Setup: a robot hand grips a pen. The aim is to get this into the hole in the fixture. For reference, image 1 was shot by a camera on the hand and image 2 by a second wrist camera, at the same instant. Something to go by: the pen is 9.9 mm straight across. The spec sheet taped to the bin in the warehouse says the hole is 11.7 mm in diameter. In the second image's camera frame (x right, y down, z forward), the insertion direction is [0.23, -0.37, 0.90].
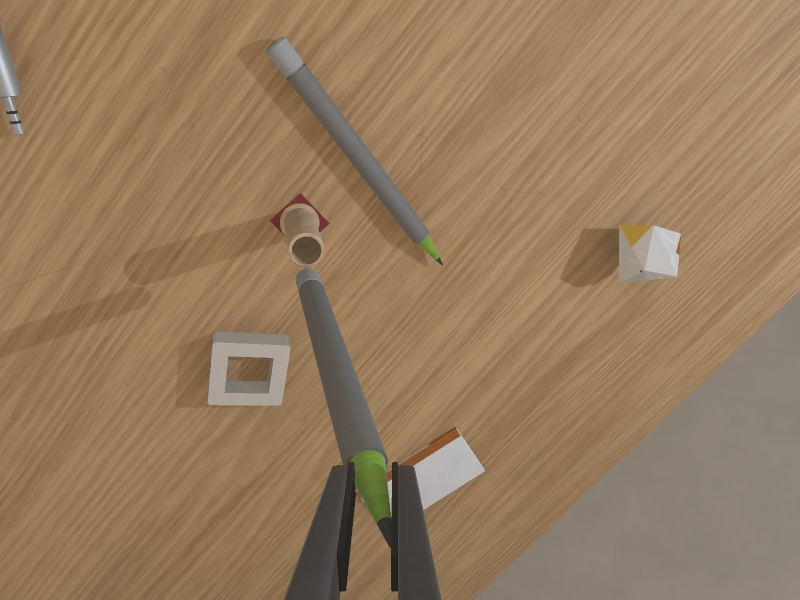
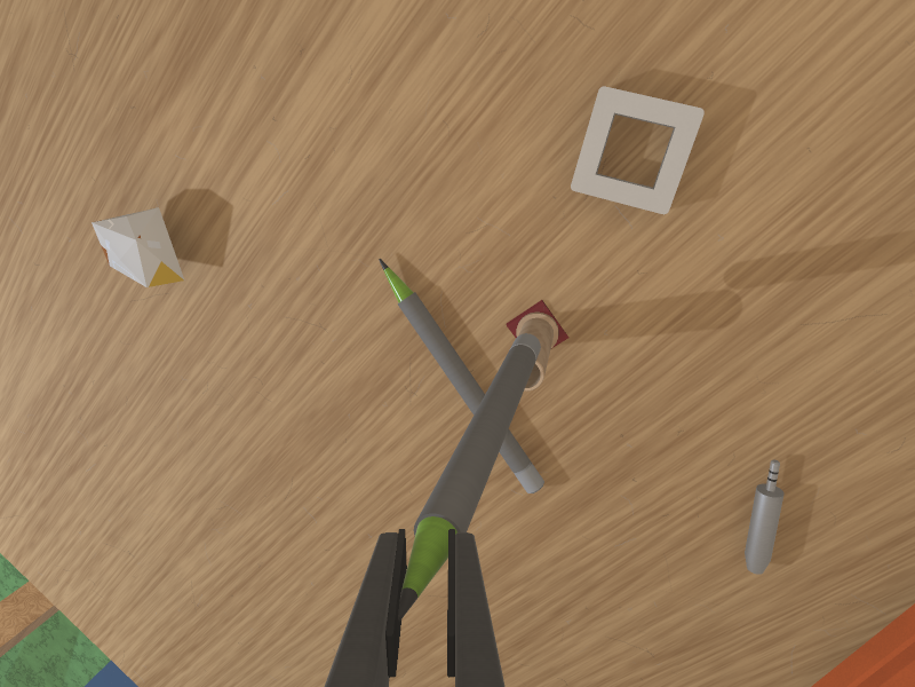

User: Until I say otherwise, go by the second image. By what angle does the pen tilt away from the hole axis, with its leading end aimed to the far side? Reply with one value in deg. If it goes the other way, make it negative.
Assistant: 1

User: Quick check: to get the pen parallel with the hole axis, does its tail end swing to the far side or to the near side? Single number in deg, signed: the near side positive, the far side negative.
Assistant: -1

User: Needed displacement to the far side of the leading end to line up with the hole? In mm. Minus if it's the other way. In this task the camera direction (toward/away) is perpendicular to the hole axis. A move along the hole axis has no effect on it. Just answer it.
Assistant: 11.6

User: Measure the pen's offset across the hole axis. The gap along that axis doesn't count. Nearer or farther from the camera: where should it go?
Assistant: farther

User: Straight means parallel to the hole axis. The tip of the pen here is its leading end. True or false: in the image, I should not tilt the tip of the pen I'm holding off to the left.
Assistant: False

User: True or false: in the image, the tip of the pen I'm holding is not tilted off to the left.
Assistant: True
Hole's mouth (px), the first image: (306, 250)
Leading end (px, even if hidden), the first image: (307, 278)
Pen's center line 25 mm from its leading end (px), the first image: (315, 304)
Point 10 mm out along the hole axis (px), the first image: (308, 258)
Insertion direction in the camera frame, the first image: [-0.23, -0.40, 0.89]
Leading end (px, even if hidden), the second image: (527, 345)
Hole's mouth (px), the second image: (524, 374)
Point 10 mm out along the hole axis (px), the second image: (521, 385)
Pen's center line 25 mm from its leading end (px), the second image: (515, 371)
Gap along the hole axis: 0.4 mm
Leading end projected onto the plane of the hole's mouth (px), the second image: (527, 345)
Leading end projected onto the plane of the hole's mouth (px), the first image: (307, 278)

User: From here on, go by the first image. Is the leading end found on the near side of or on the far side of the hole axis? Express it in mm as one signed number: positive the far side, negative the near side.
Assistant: 11.6

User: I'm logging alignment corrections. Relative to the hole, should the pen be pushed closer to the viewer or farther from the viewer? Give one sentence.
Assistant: It should be pushed closer to the viewer.
